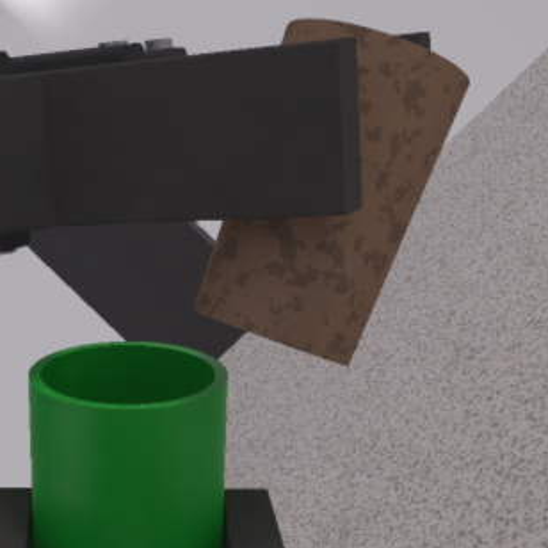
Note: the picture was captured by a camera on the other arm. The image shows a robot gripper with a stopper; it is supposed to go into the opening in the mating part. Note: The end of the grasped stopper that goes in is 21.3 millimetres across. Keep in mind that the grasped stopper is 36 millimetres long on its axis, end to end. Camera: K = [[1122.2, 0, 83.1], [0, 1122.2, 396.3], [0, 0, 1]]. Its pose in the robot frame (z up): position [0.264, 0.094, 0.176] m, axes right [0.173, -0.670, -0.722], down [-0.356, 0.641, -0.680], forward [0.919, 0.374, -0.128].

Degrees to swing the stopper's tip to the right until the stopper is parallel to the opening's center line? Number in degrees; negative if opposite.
18.8
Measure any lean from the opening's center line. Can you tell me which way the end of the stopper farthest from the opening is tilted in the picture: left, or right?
Right
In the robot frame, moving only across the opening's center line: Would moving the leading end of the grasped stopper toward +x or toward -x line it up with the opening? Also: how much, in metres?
-x, 0.001 m
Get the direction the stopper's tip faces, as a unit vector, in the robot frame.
[-0.28, 0.87, -0.41]
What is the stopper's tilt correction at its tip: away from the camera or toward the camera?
The tip needs 15.7° away from the camera.
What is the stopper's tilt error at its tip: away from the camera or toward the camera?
The tip is off by 15.7° toward the camera.
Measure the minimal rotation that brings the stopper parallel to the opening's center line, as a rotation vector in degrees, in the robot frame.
[-18, -11, -12]
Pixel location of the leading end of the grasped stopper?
[269, 338]
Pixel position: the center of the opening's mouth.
[127, 372]
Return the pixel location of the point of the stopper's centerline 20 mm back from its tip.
[328, 182]
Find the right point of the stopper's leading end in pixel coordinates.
[347, 366]
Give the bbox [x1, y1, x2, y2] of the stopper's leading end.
[192, 310, 347, 366]
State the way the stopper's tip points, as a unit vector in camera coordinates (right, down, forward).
[-0.34, 0.93, 0.12]
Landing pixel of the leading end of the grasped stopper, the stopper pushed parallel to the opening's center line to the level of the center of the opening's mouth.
[267, 376]
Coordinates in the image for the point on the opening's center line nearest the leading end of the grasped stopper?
[127, 334]
